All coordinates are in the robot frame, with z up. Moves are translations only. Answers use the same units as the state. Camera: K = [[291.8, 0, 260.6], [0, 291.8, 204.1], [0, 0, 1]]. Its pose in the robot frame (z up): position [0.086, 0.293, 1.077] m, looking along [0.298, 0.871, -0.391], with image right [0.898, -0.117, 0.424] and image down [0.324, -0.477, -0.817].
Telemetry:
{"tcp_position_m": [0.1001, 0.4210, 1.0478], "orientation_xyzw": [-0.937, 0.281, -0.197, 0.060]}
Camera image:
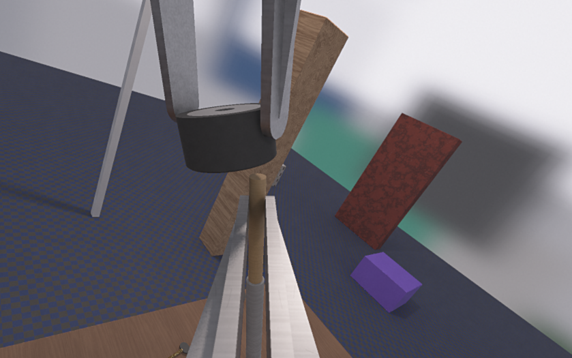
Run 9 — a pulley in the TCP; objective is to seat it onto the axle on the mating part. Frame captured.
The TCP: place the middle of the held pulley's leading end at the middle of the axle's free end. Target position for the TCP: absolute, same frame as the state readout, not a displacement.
[0.1138, 0.4180, 1.0455]
